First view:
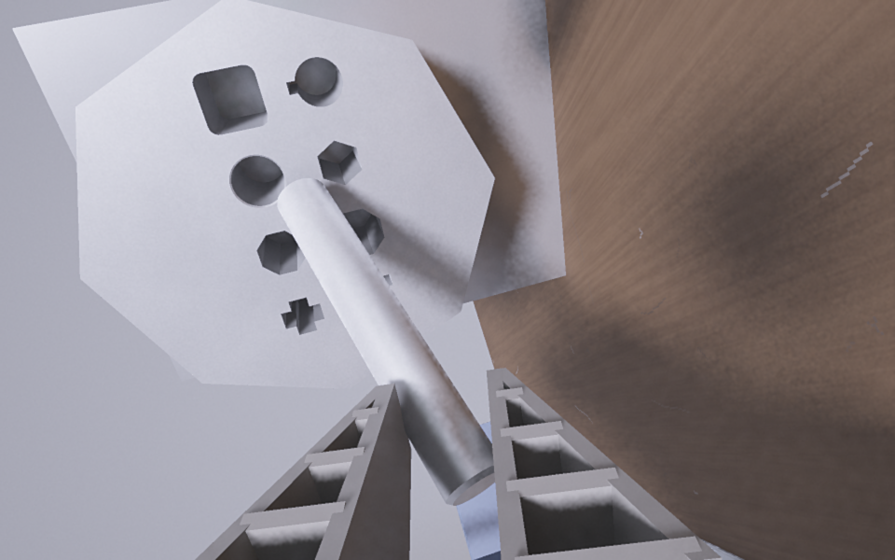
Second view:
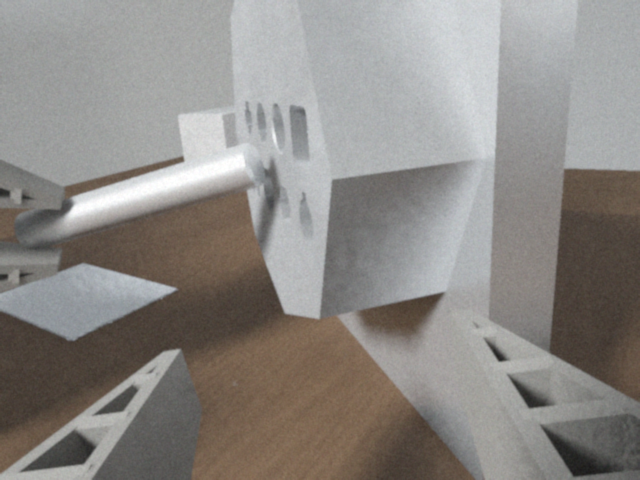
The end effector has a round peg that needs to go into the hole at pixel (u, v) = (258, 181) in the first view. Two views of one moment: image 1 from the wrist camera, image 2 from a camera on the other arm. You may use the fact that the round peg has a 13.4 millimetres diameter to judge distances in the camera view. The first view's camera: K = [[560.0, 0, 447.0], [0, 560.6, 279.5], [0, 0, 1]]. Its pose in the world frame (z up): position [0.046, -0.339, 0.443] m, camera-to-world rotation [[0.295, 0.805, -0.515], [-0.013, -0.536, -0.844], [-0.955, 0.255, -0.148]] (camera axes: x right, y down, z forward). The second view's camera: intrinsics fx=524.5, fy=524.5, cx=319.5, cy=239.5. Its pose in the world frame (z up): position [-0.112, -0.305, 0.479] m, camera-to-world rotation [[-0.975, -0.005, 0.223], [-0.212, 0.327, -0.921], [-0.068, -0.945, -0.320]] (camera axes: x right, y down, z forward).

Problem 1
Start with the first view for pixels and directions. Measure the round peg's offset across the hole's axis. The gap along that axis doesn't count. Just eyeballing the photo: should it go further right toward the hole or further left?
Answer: It should go further left.

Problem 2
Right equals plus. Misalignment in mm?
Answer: 10.9 mm

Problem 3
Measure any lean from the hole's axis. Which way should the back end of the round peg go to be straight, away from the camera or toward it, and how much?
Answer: Toward the camera, 24.0 degrees.

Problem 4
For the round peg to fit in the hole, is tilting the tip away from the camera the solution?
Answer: Yes

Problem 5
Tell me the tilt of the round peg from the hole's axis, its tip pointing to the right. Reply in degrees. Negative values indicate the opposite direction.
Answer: -23.2

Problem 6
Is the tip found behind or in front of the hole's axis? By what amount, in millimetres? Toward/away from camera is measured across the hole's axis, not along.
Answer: 0.9 mm behind

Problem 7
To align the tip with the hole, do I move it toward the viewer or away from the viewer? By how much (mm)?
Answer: 0.9 mm toward
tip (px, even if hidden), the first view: (300, 196)
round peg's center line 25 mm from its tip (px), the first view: (341, 262)
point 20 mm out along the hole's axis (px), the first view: (253, 203)
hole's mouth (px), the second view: (277, 129)
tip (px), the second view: (256, 163)
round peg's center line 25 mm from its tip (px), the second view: (183, 185)
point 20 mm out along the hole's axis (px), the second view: (207, 136)
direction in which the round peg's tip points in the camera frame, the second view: [0.93, -0.23, -0.28]
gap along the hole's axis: 6.3 mm
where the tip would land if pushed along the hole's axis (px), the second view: (277, 161)
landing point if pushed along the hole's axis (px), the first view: (300, 189)

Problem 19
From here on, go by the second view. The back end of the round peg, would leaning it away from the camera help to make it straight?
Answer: No

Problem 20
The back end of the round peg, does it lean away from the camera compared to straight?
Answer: Yes

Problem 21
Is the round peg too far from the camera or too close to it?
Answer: Too far from the camera, by 6.0 mm.

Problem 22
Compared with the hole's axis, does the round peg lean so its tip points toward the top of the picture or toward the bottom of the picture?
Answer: up

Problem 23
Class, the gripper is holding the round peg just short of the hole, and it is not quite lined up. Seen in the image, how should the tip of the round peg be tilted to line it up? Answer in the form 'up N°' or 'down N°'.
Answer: down 9.6°
